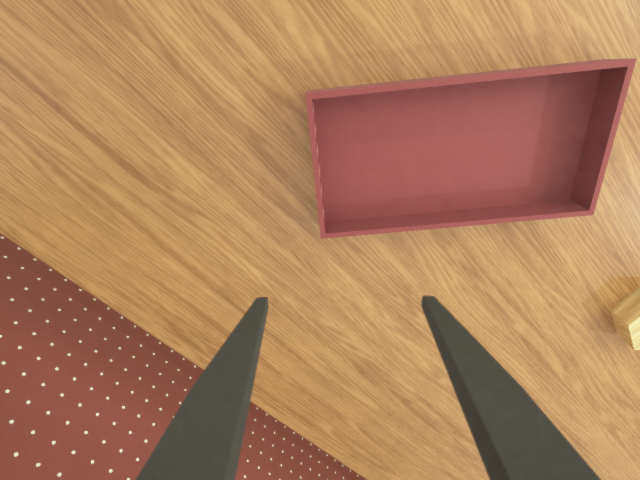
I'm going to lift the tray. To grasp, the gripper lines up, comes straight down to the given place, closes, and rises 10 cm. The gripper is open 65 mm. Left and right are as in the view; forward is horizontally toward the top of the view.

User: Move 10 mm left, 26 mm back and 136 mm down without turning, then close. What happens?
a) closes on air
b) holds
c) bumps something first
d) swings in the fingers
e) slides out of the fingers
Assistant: c

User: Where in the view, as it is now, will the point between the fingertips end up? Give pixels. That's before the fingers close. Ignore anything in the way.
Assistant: [319, 224]

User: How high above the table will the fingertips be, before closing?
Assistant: 12 mm
